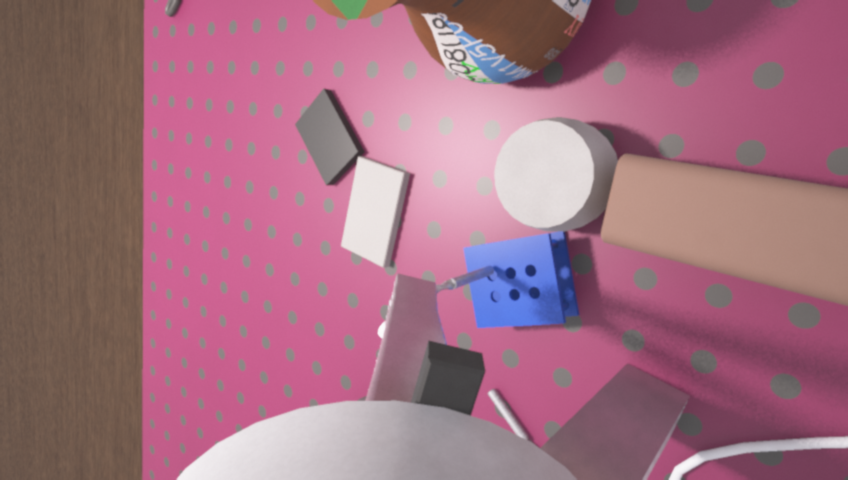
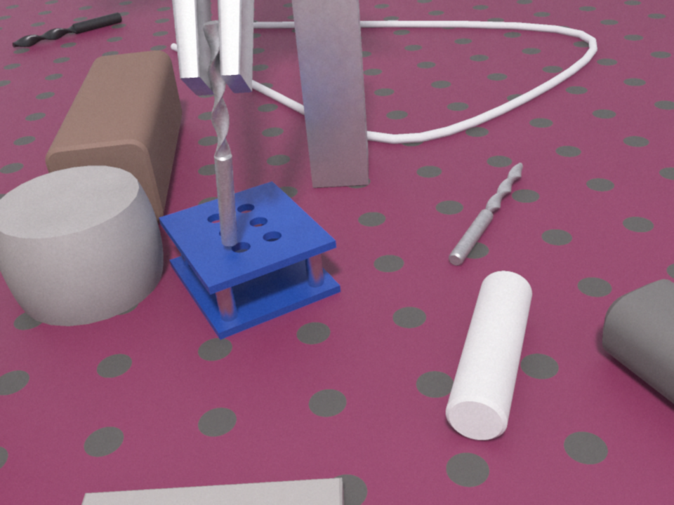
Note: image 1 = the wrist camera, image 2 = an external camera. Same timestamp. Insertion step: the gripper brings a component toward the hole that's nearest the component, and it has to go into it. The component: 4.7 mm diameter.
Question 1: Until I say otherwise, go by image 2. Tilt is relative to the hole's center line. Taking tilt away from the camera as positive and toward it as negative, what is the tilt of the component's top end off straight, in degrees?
-4°
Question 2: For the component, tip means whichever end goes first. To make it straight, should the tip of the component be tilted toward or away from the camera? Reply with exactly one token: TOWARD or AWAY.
TOWARD
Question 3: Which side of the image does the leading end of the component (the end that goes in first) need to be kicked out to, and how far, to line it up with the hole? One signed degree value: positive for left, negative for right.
-5°
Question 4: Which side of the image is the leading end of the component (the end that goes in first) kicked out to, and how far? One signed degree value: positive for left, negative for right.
5°
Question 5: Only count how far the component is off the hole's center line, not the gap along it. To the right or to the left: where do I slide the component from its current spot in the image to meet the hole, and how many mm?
To the right, 3.0 mm
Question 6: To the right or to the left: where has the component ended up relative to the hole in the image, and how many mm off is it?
To the left, 3.0 mm
